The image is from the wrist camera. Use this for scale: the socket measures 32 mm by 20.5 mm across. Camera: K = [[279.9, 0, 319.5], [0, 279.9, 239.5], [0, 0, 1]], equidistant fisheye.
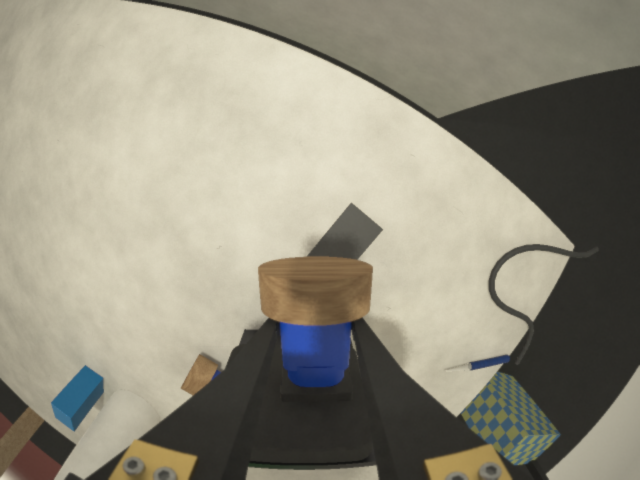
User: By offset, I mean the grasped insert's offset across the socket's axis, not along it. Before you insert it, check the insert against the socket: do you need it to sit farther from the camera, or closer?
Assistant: Farther
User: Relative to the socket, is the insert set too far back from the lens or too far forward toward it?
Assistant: Too far forward toward the lens, 12.1 mm.
